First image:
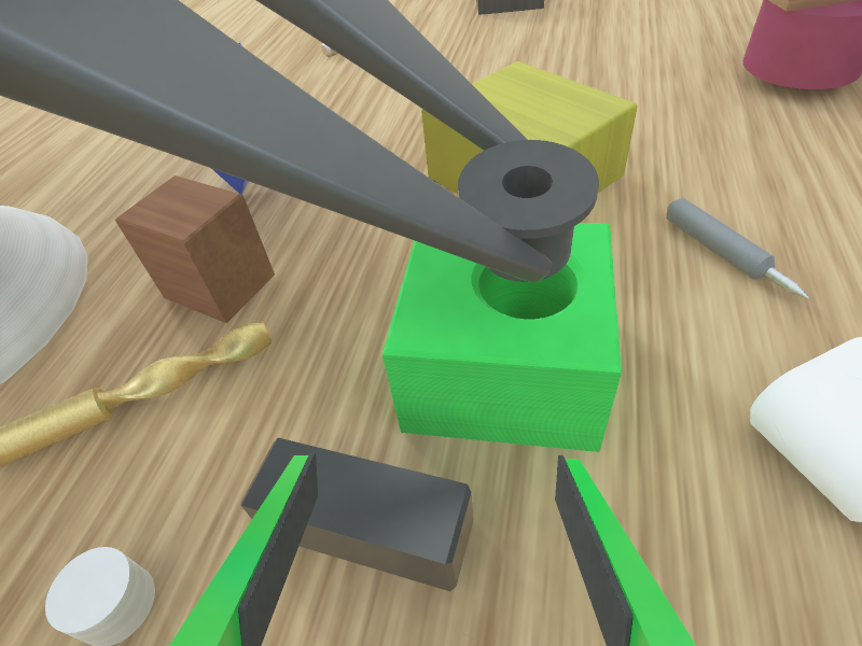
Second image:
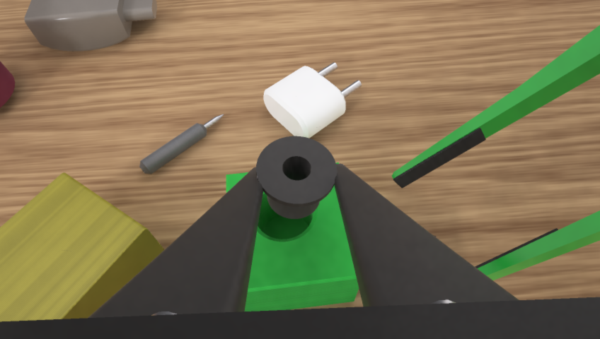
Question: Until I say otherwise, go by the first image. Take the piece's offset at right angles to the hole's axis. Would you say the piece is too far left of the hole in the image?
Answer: Yes
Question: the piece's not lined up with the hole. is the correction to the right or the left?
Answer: to the right
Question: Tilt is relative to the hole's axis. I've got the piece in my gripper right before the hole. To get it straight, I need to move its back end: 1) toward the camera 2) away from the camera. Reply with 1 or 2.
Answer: 2
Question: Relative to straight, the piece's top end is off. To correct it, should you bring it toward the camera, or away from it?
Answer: away
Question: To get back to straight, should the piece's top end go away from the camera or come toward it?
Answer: Away
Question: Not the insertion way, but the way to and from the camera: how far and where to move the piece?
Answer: 4.2 mm farther from the camera
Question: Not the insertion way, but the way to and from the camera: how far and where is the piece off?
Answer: 4.2 mm too close to the camera
